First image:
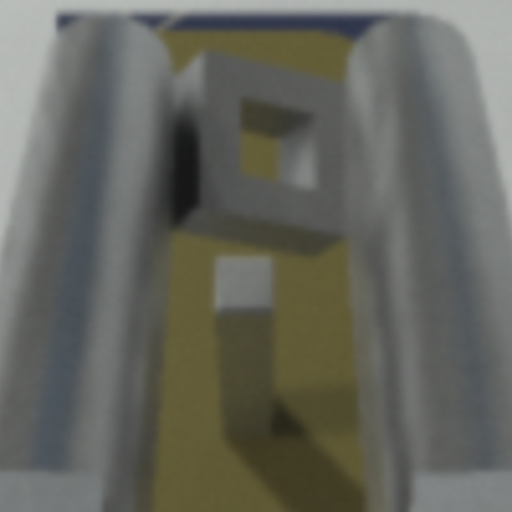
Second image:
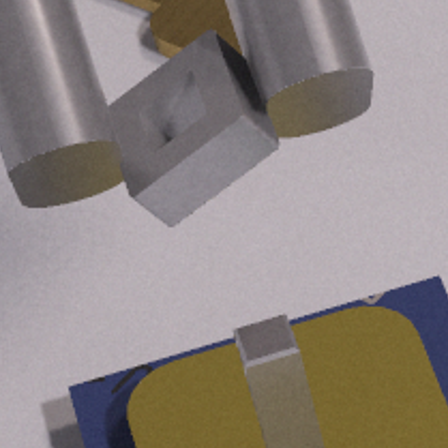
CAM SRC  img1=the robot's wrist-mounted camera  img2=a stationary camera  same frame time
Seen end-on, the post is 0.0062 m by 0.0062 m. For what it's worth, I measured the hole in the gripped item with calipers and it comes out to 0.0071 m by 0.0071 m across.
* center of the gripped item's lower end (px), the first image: (244, 168)
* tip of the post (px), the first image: (244, 284)
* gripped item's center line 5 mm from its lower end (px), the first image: (270, 148)
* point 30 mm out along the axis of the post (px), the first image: (242, 159)
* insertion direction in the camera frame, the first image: [0.00, 0.52, 0.86]
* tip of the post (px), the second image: (265, 337)
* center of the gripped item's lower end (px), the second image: (211, 144)
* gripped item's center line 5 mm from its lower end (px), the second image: (180, 119)
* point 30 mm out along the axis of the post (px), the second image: (213, 146)
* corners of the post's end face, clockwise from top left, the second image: (236, 328), (282, 314), (294, 347), (247, 361)
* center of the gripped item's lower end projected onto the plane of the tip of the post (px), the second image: (262, 333)
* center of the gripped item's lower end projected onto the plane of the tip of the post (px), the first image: (246, 290)
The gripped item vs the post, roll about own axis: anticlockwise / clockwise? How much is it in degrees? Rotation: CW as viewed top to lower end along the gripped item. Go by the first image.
0 deg
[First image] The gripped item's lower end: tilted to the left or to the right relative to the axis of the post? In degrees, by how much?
28 deg left
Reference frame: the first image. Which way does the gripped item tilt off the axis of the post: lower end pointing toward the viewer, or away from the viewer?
away
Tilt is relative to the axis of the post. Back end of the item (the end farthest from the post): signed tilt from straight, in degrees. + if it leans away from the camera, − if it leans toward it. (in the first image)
-3°
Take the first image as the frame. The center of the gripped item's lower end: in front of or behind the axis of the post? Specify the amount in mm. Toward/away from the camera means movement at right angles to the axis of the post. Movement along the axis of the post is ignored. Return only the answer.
0.7 mm in front
